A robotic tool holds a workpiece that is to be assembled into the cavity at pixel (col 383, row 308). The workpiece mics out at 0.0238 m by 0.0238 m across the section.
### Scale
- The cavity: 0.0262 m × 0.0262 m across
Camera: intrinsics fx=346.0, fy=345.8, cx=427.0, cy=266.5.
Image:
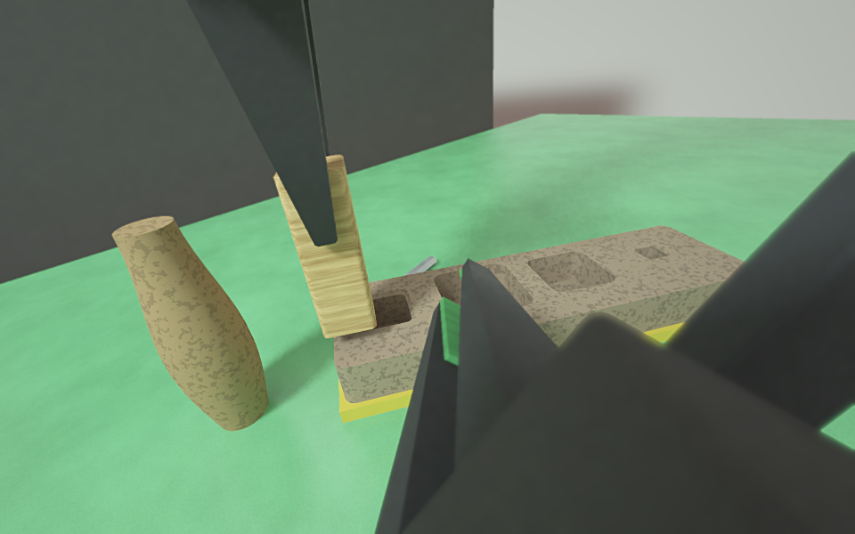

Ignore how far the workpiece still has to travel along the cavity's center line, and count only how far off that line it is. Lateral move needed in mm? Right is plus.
17 mm

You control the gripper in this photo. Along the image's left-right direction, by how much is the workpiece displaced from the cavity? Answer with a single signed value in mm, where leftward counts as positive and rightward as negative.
+17 mm

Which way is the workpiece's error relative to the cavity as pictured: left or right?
Left

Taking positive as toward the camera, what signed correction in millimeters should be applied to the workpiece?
-12 mm
